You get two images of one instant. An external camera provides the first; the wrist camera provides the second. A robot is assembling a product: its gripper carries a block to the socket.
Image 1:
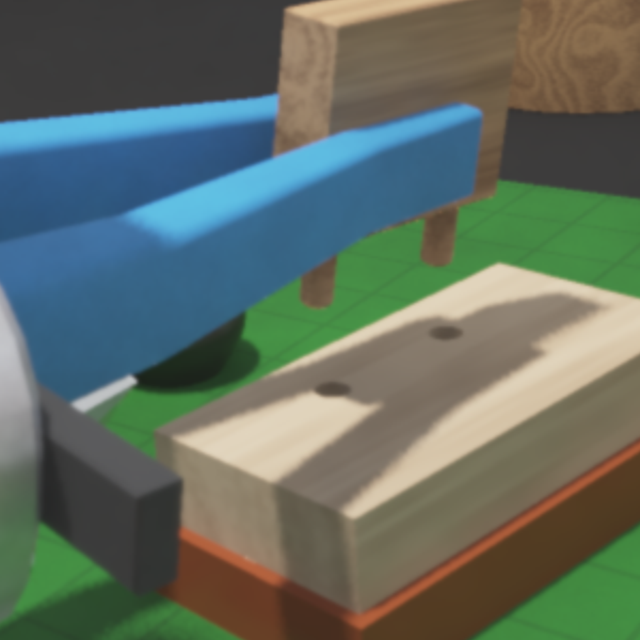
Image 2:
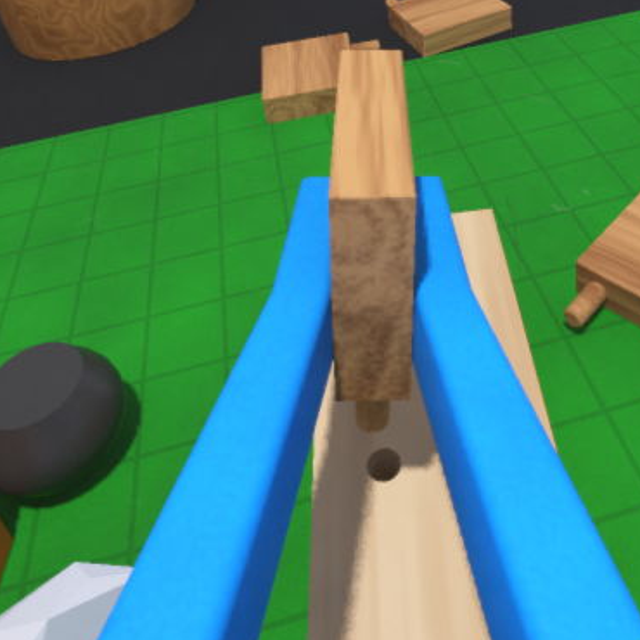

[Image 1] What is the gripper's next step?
Swing the block's top 7.9° left, pivoting on its lower end. Move the block 1.6 mm right and 2.4 mm away from the camera. Then guide it straight in.
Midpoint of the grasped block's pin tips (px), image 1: (377, 281)
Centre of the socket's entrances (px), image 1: (390, 360)
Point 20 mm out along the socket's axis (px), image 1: (386, 255)
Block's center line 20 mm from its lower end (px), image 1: (389, 173)
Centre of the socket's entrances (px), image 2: (380, 390)
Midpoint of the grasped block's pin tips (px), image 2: (372, 348)
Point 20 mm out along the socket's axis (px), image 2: (367, 321)
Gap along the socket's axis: 16.1 mm
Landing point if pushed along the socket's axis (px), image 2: (382, 403)
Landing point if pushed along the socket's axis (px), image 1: (381, 366)
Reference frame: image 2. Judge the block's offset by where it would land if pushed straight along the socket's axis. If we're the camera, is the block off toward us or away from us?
toward us
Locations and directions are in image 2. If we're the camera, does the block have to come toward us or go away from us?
away from us
